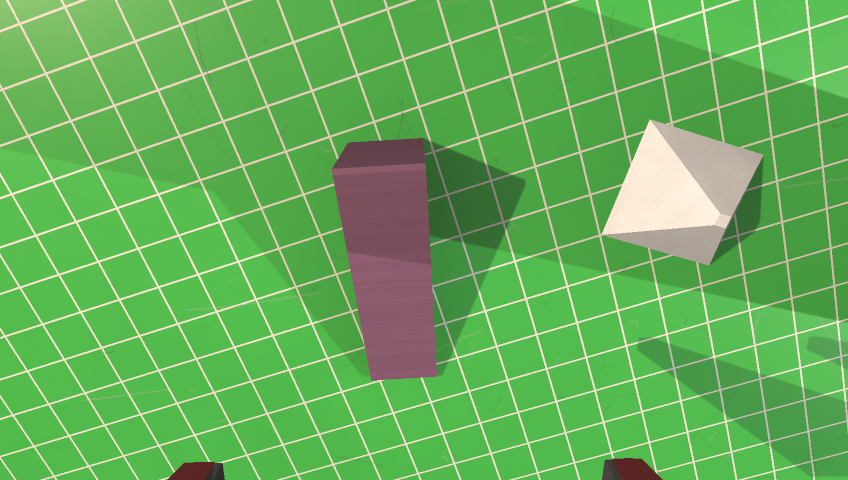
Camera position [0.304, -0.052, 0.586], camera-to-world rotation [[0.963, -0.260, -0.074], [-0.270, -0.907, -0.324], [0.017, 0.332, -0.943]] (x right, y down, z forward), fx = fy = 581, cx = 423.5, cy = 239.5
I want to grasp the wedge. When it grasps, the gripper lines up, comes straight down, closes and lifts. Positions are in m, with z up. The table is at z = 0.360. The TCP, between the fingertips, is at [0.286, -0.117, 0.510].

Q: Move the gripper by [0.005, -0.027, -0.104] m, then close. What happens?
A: The fingers miss it, and close on air.

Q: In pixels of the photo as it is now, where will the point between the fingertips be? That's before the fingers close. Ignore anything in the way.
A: [448, 317]

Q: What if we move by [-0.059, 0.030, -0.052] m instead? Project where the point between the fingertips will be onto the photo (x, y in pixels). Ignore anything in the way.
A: [140, 275]

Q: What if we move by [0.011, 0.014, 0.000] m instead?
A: [460, 386]

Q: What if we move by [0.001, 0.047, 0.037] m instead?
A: [254, 337]

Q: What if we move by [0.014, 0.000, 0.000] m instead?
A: [496, 454]

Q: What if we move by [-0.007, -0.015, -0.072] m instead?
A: [403, 343]
